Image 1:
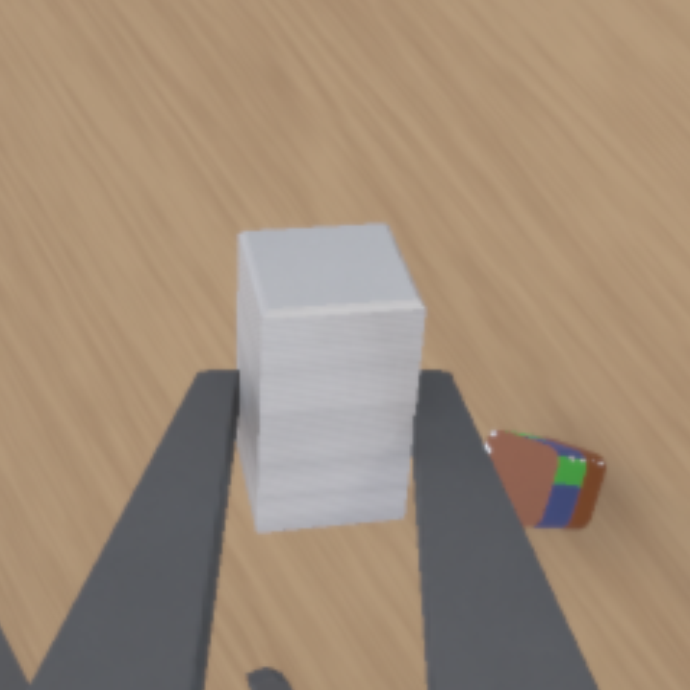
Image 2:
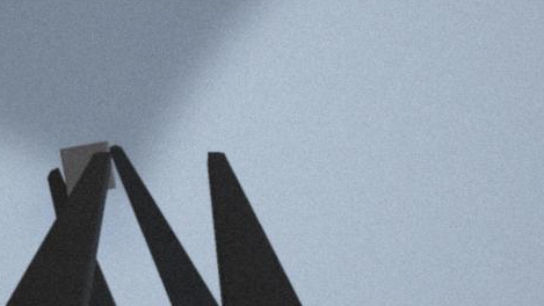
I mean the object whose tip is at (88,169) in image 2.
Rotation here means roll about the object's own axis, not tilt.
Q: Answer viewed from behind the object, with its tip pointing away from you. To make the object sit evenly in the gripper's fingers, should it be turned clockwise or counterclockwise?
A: Clockwise
